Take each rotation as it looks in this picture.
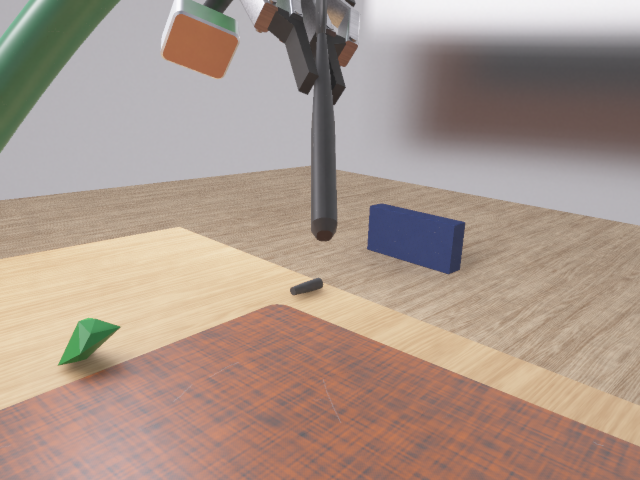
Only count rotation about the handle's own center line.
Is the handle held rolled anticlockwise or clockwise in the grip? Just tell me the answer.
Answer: Anticlockwise
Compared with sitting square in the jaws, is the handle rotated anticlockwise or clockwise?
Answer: Anticlockwise
